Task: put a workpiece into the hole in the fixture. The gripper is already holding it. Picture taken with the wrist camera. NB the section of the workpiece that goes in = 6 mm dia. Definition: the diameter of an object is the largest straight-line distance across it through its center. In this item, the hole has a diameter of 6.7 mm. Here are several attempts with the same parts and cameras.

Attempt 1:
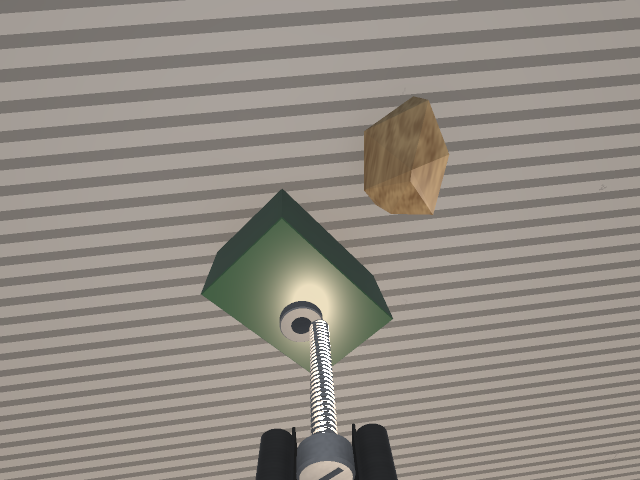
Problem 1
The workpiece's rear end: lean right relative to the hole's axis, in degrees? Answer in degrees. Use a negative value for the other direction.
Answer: -3.6
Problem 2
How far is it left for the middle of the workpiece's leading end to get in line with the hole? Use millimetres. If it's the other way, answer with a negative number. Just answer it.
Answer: 5.4
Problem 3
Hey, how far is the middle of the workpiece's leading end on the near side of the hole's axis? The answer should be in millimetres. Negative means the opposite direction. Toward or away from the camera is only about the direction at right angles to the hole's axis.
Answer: 2.6
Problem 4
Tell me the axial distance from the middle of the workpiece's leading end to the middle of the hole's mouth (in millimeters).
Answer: 4.8 mm

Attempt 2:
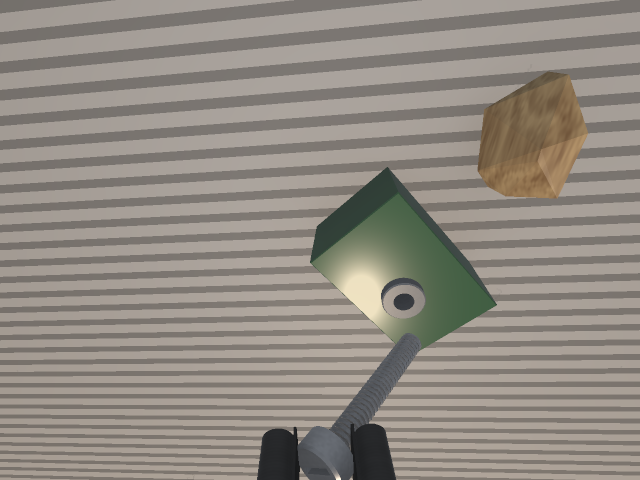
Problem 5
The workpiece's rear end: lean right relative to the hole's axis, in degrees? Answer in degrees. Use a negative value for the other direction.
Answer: -31.7
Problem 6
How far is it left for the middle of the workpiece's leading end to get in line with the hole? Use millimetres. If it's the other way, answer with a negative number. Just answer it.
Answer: -0.5
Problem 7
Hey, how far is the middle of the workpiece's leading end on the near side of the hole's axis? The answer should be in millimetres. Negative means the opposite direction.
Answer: -1.8
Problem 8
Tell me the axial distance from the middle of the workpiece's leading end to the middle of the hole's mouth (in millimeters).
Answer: 16.3 mm

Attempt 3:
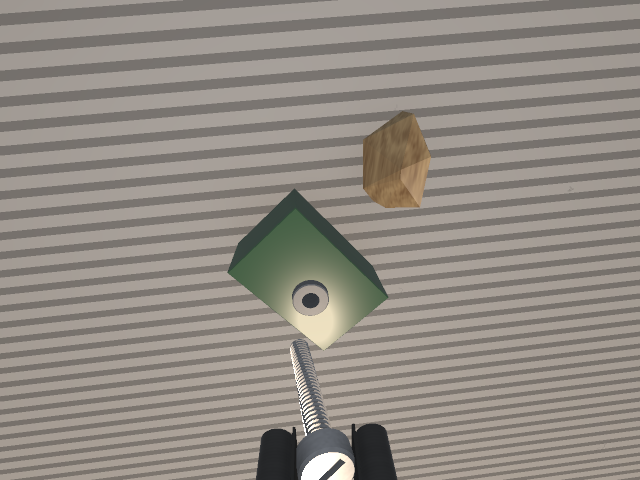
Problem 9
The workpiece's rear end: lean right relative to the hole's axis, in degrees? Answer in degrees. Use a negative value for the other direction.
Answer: 6.2
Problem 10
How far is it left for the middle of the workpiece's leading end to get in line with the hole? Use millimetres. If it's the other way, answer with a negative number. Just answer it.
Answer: -5.0
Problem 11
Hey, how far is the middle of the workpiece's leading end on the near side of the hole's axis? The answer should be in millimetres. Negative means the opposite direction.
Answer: -0.1
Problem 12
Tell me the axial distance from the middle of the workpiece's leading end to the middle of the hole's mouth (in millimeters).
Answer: 26.4 mm
